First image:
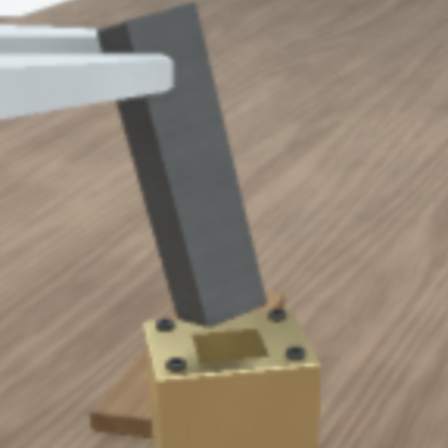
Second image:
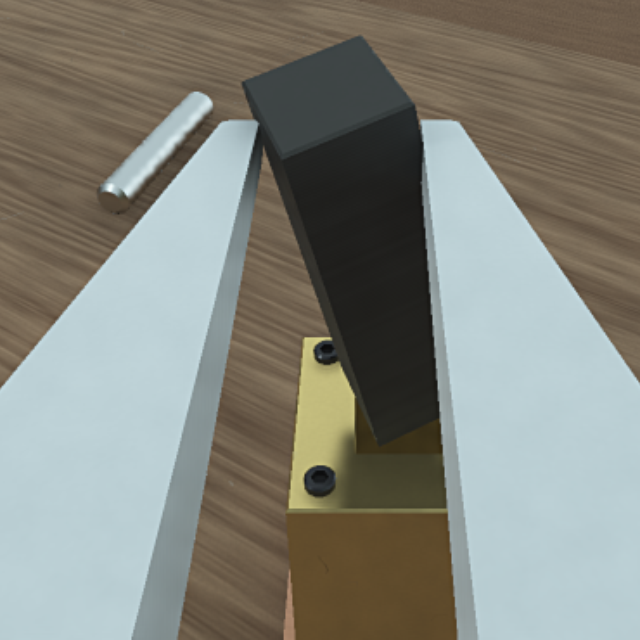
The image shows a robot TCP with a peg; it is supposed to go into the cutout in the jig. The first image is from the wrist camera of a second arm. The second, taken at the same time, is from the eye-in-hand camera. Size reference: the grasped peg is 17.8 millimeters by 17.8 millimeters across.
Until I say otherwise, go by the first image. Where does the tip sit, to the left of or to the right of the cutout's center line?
Left
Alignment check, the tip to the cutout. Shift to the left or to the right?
Right
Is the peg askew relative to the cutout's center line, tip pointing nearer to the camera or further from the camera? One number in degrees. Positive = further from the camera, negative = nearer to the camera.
-9
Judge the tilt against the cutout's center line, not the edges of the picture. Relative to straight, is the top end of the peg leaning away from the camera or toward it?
It leans 9 degrees away from the camera.
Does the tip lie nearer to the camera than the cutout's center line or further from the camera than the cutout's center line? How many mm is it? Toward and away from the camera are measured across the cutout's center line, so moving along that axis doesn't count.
0.3 mm nearer
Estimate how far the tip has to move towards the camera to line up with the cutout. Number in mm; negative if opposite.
-0.3
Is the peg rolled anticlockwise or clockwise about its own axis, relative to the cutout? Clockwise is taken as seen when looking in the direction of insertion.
Anticlockwise
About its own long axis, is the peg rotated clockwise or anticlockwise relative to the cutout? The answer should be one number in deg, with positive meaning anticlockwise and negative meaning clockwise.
22
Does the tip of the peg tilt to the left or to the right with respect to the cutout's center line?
Right
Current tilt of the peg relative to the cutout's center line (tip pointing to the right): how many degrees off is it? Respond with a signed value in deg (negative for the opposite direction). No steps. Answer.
13
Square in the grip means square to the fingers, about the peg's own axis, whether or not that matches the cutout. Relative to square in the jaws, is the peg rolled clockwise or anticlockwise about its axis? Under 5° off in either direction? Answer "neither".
Anticlockwise
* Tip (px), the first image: [222, 313]
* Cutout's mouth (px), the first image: [229, 345]
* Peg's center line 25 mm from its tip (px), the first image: [196, 214]
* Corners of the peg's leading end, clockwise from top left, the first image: [180, 321], [234, 299], [265, 305], [209, 328]
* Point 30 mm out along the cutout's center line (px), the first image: [225, 231]
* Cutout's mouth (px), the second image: [403, 414]
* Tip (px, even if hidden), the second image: [405, 386]
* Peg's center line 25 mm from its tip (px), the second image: [381, 301]
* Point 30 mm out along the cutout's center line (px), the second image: [407, 290]
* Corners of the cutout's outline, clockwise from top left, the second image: [355, 378], [449, 378], [456, 454], [353, 454]
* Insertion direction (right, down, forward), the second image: [0.00, 0.85, 0.52]
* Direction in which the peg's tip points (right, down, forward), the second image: [0.18, 0.72, 0.67]
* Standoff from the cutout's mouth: 9.0 mm
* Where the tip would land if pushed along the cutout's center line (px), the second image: [404, 421]
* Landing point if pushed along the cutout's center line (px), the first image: [223, 346]
